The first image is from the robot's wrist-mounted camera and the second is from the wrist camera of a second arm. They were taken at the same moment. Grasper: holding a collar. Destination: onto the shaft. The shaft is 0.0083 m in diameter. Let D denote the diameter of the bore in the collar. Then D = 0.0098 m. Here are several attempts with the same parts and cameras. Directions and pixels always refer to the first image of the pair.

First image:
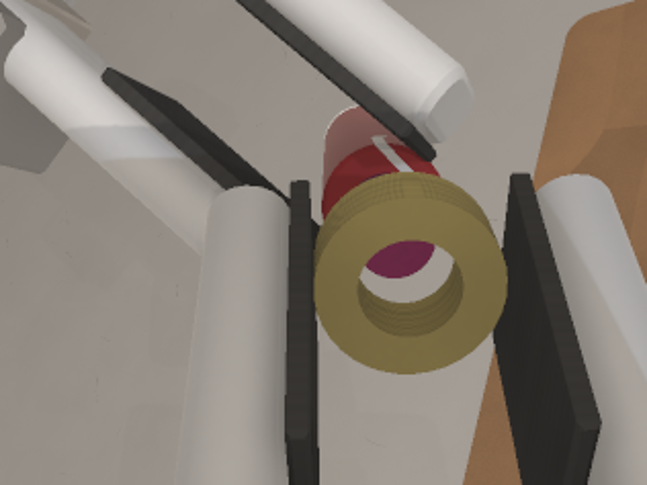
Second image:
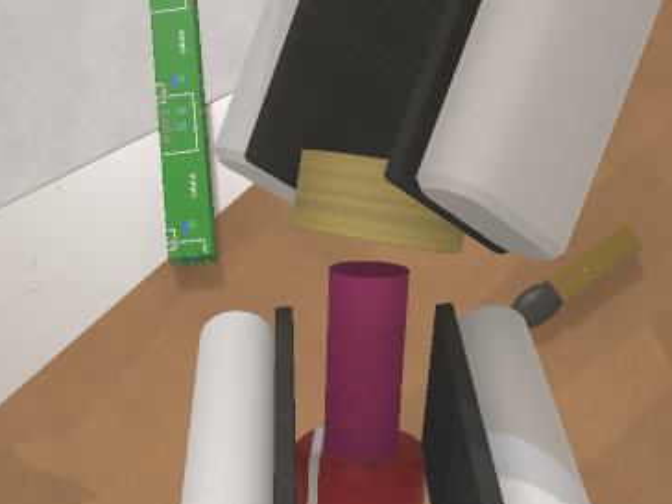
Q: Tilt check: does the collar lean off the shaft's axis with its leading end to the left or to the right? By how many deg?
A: 0°
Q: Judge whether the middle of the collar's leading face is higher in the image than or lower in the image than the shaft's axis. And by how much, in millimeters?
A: 1.4 mm lower
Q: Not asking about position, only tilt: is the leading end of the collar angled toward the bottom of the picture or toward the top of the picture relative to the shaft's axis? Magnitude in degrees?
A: 11° up
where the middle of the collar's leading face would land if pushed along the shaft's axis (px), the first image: (402, 252)

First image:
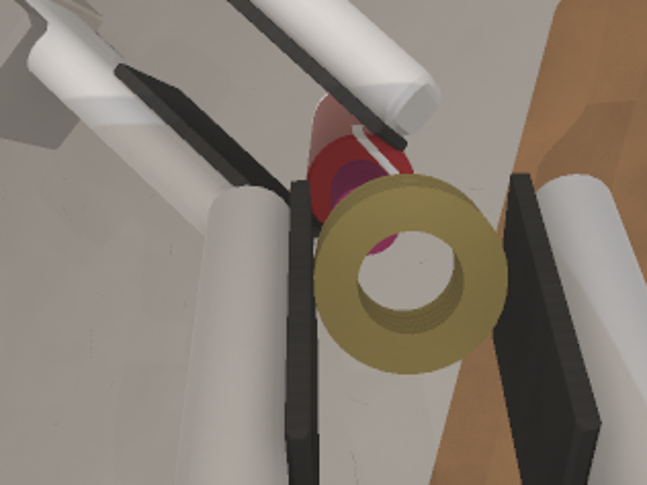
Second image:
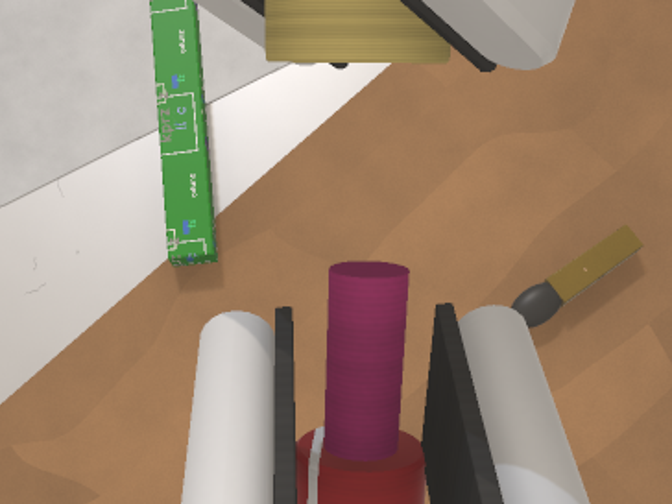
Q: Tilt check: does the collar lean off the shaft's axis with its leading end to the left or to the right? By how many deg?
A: 0°
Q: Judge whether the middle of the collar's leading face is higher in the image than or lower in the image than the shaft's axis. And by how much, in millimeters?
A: 0.1 mm lower
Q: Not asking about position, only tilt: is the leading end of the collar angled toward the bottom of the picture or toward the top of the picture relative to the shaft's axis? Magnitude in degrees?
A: 0°
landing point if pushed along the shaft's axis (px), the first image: (392, 221)

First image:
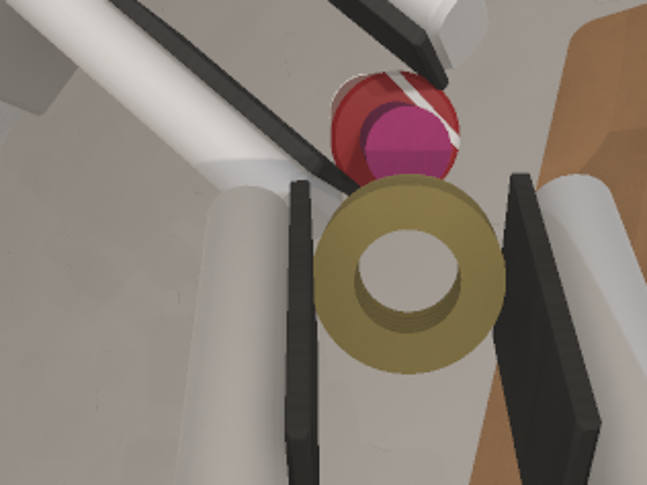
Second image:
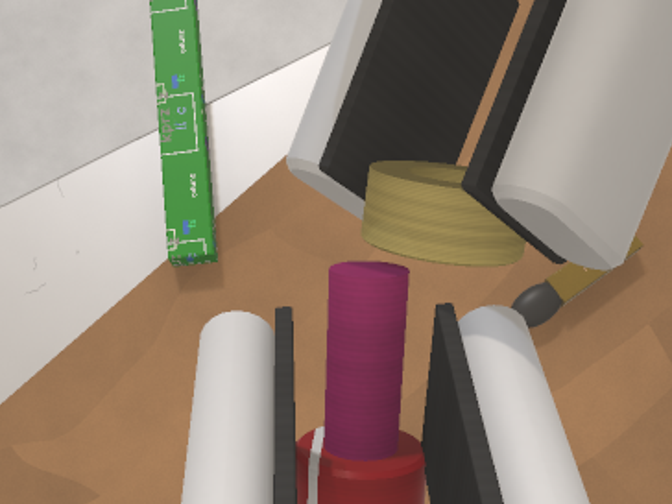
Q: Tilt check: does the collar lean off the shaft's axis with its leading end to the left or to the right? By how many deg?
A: 5° right
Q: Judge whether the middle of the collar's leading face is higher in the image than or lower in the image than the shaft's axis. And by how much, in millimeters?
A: 11.0 mm lower
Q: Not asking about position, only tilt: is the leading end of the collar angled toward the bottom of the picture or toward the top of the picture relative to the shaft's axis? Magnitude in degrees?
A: 2° up
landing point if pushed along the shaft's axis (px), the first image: (407, 262)

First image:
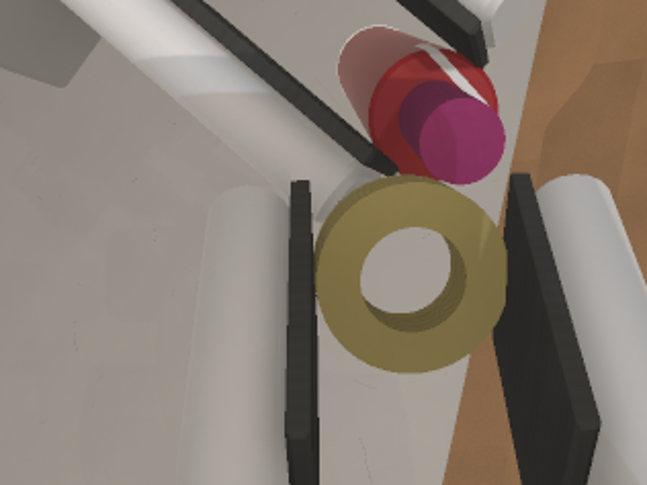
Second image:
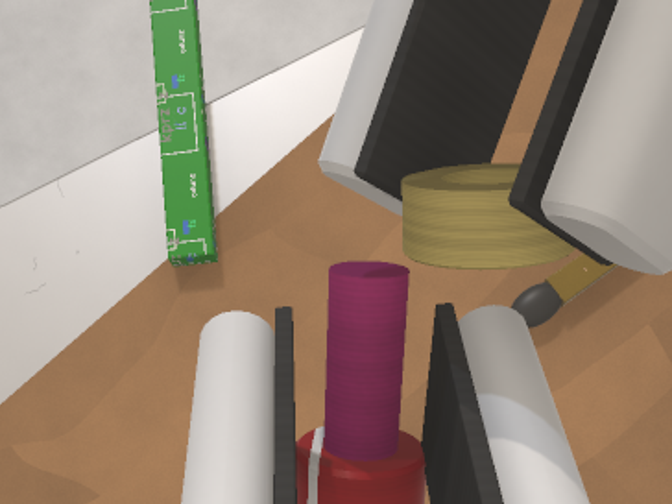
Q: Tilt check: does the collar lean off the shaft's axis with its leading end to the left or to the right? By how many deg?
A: 2° left
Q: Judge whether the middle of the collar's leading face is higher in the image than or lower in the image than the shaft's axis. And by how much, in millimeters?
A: 11.8 mm lower
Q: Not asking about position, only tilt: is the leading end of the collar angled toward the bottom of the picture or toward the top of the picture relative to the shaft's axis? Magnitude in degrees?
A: 4° down
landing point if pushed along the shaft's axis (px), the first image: (400, 261)

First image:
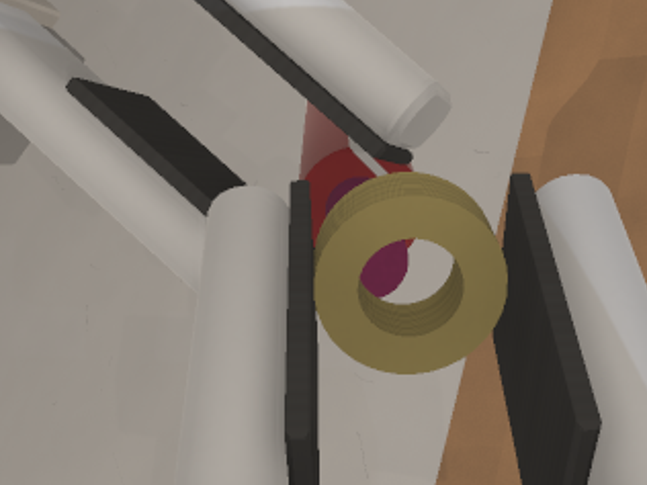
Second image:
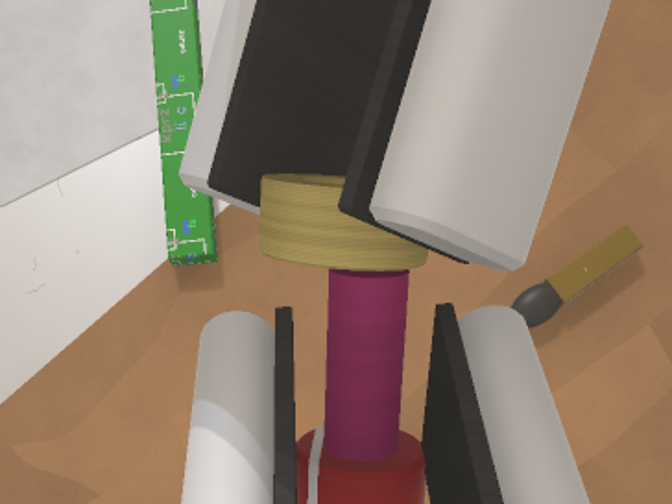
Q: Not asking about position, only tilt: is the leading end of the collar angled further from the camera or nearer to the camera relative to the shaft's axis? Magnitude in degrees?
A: 4° nearer
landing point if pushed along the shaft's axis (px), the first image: (403, 256)
